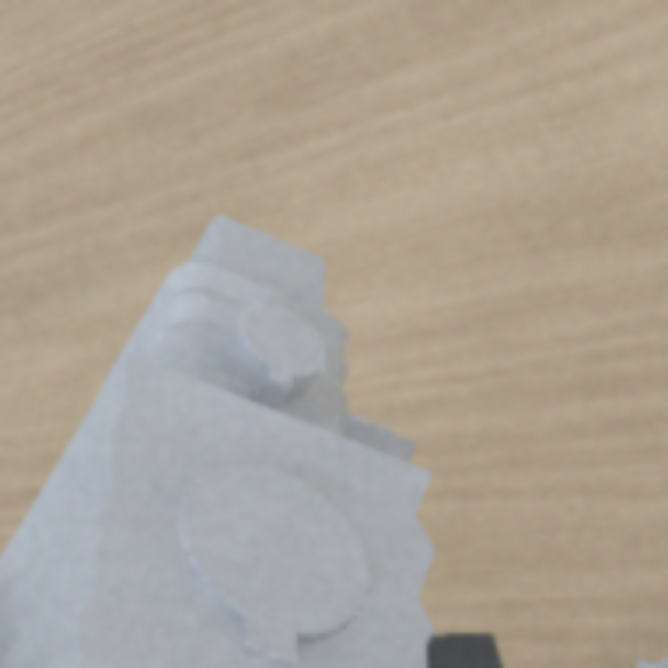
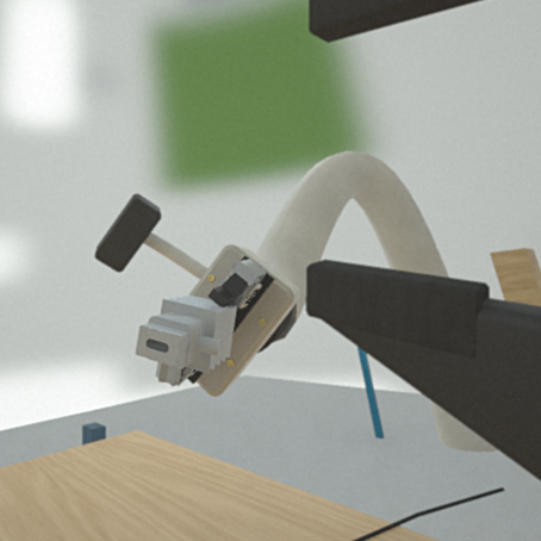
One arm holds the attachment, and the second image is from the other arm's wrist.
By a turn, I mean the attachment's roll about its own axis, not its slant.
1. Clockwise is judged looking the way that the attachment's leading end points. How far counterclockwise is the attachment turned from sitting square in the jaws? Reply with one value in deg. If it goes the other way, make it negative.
-29
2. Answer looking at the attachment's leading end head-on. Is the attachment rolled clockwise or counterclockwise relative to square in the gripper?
counterclockwise
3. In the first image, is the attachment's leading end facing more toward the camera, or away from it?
away
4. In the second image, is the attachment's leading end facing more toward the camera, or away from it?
toward
